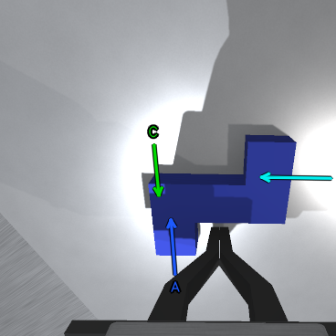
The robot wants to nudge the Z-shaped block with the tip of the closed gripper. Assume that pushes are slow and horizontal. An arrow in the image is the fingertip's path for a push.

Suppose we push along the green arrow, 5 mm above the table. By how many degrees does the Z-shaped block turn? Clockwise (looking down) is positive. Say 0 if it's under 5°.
-18
